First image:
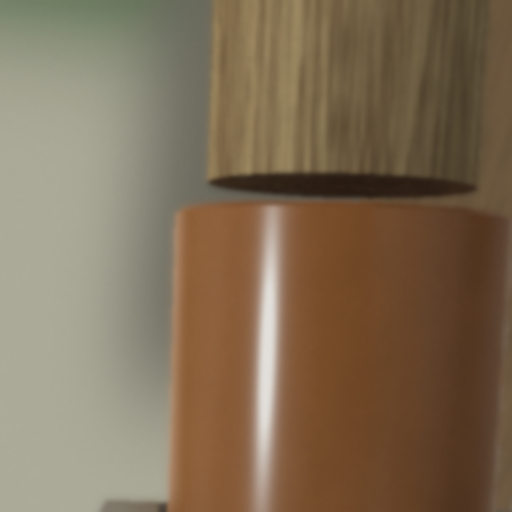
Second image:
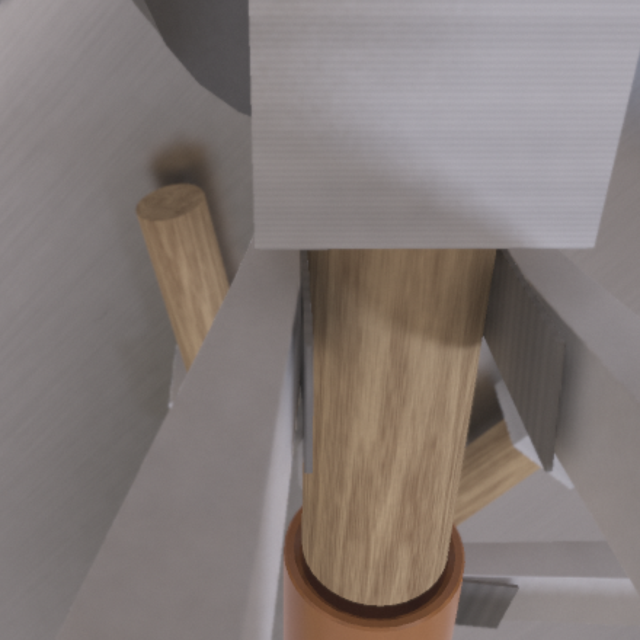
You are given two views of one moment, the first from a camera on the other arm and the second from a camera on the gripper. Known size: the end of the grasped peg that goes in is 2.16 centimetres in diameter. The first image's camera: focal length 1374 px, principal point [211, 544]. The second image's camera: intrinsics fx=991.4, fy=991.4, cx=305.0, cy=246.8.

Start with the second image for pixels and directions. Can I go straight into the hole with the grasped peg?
Yes. It's lined up and straight, so push it straight in.
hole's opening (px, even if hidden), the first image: [343, 214]
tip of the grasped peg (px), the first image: [341, 186]
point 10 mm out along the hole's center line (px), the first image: [349, 84]
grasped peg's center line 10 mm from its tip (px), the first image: [347, 56]
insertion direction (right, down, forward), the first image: [-0.03, 0.99, 0.16]
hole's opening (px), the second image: [374, 548]
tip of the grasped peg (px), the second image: [374, 540]
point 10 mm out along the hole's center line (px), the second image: [377, 505]
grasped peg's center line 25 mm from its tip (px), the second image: [385, 423]
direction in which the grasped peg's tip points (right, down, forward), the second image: [-0.01, 0.80, 0.60]
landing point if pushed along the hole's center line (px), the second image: [374, 549]
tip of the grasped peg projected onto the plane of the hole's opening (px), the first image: [340, 214]
